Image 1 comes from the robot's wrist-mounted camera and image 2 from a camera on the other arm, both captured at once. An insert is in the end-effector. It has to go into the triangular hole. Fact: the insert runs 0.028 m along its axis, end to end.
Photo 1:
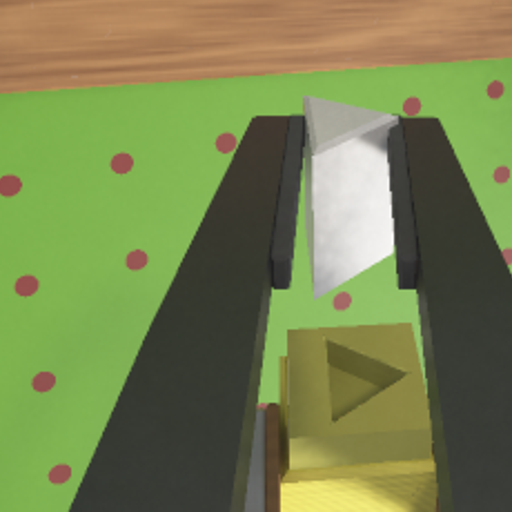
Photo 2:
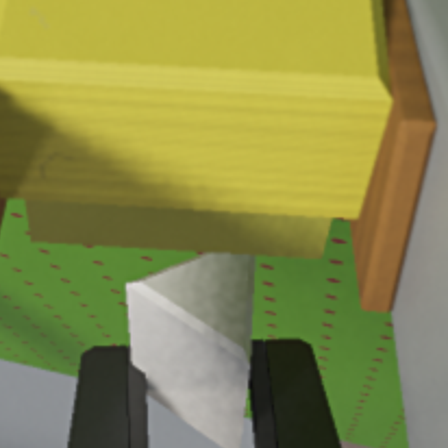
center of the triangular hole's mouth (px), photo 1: (355, 375)
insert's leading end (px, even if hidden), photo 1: (337, 262)
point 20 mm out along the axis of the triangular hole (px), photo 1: (360, 290)
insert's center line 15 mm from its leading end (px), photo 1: (338, 188)
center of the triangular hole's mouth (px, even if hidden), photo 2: (180, 146)
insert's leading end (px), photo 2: (211, 288)
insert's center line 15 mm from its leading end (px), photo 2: (208, 349)
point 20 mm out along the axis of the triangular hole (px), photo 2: (174, 260)
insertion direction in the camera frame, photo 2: [0.01, -0.64, -0.77]
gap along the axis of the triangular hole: 26.1 mm
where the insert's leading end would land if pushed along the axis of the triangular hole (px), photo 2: (226, 146)
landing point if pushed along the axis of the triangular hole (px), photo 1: (332, 375)
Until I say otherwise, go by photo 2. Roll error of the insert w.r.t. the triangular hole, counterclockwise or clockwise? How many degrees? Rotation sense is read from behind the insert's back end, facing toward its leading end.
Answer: counterclockwise, 2.7°
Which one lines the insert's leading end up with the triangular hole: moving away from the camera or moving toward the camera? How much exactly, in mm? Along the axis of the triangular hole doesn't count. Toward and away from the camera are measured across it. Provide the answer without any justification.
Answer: toward, 0.5 mm
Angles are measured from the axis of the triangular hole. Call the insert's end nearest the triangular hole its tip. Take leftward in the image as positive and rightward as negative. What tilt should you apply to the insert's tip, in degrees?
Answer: -1.7°
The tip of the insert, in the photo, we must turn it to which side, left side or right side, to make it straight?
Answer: right
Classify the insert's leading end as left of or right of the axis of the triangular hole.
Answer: right
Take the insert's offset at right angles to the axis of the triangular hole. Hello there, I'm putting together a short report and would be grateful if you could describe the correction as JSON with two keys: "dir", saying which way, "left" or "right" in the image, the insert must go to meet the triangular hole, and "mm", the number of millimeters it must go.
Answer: {"dir": "left", "mm": 4.1}
